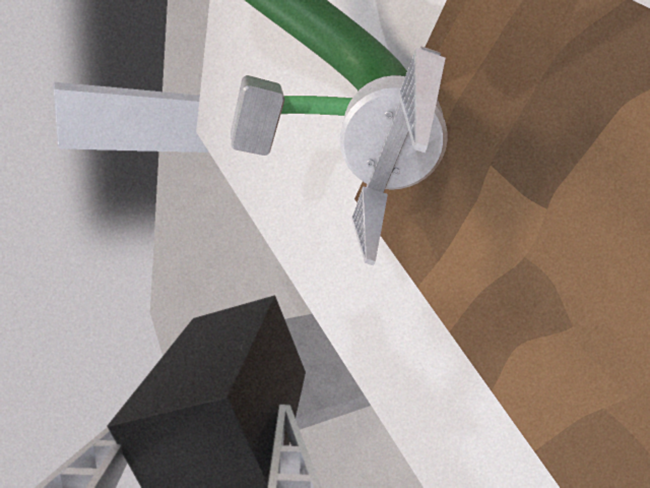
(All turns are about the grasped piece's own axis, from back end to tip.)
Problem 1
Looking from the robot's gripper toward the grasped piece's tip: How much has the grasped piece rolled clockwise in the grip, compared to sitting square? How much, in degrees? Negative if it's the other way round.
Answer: -21.4
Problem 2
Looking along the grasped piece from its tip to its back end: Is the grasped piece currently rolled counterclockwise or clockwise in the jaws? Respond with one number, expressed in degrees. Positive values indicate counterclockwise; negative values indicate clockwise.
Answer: -21.4
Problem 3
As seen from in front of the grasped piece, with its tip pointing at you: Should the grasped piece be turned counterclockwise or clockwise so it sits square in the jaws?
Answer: counterclockwise
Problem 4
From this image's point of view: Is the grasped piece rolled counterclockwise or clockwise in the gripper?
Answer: counterclockwise
